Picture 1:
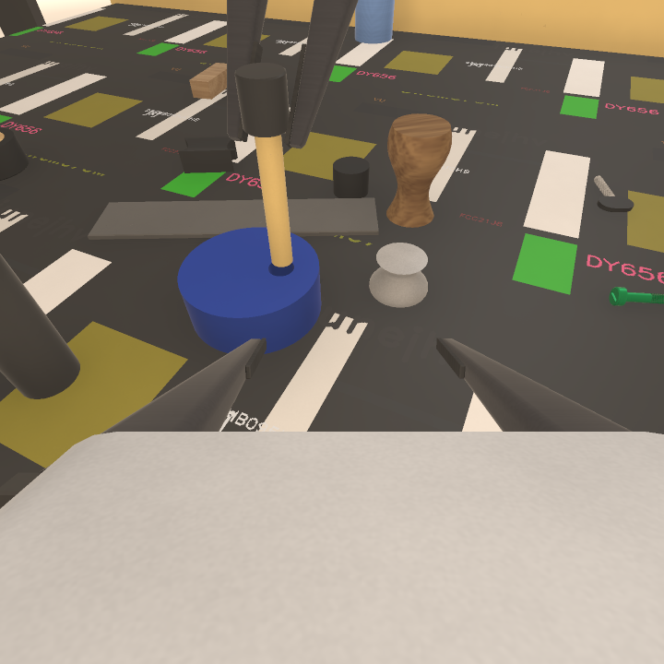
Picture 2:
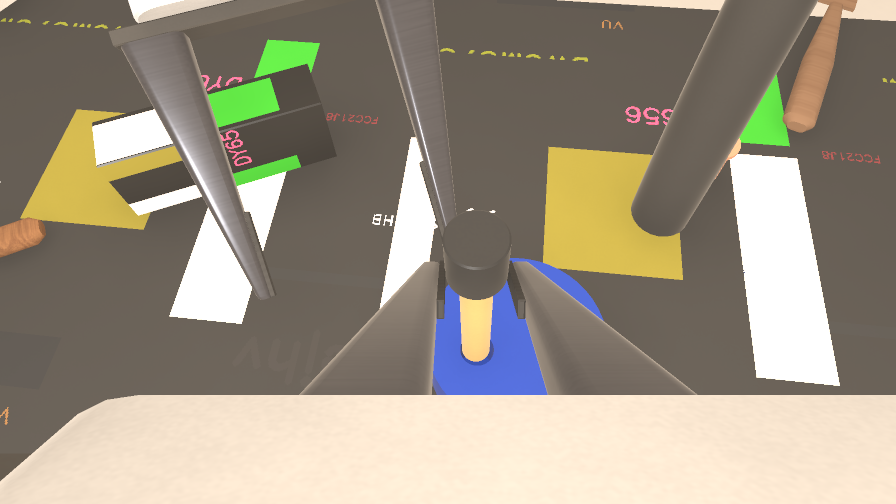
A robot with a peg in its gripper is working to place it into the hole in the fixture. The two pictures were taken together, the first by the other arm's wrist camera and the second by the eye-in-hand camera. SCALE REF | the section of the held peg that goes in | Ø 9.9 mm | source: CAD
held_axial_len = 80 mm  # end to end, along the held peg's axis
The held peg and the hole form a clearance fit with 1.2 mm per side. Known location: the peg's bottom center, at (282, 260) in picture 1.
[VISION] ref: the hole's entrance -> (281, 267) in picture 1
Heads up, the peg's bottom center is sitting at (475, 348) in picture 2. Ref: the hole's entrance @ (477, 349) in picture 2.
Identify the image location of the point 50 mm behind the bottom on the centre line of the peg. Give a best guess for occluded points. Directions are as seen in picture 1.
(270, 157)

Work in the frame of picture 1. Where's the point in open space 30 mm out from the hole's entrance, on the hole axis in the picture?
(273, 212)

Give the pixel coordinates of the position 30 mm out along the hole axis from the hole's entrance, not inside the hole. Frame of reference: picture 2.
(479, 318)

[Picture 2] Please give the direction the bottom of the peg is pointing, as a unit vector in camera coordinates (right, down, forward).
[0.04, 0.48, 0.88]

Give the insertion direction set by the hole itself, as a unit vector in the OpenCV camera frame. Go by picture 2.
[0.02, 0.48, 0.88]

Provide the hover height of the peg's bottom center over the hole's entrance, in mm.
3.9 mm

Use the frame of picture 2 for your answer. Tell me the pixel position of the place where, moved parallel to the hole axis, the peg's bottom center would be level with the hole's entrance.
(475, 351)

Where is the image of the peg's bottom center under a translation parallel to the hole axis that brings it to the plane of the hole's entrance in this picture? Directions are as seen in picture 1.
(283, 266)

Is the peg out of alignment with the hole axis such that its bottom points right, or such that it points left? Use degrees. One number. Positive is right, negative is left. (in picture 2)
0.9

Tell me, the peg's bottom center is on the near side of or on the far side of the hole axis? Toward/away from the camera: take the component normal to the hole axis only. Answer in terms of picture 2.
Near side

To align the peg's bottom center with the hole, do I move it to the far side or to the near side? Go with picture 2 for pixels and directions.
Far side

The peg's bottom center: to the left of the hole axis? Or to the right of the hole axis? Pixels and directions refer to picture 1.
Right

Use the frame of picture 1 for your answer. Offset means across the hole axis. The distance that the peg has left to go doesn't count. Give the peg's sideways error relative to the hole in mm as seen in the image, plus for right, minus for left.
+1.0 mm
